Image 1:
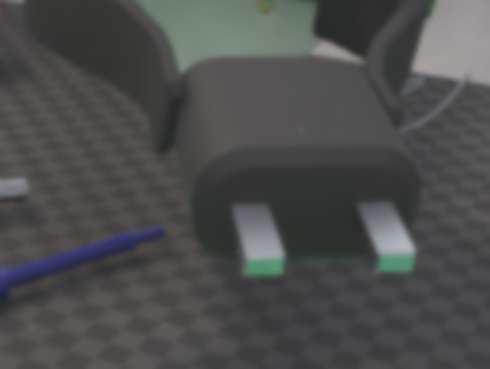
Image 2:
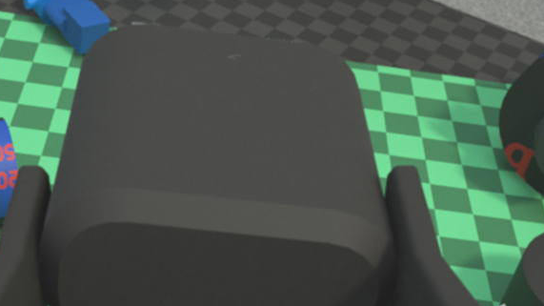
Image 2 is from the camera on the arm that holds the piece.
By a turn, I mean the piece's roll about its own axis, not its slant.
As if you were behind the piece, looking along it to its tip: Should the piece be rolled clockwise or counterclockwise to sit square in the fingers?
Counterclockwise

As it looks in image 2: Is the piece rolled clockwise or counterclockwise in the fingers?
Clockwise

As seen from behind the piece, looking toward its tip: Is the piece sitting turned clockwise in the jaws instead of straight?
Yes
